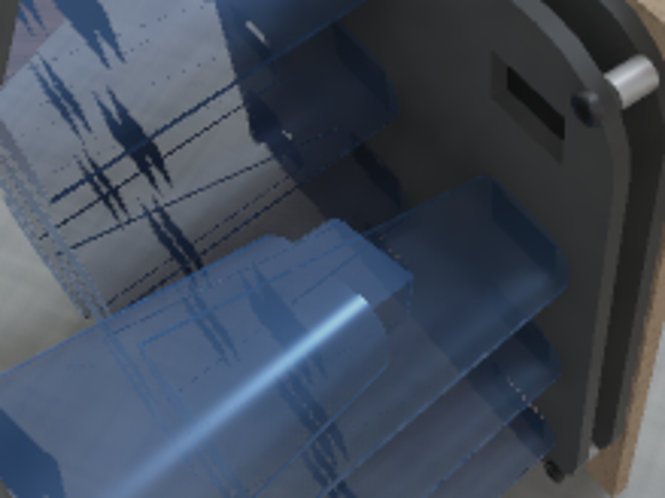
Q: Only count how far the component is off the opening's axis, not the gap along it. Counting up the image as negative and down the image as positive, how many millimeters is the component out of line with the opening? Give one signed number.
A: +7 mm
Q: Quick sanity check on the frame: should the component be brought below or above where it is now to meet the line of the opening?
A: Above
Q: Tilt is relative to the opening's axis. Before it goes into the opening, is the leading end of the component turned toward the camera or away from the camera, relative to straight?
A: away
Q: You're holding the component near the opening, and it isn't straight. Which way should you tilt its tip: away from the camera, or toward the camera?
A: toward
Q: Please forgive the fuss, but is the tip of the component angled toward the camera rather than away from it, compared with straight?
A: No
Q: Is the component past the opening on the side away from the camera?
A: Yes
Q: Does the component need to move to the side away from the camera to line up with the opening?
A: No
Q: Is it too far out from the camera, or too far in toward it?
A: Too far out from the camera, 4 mm.
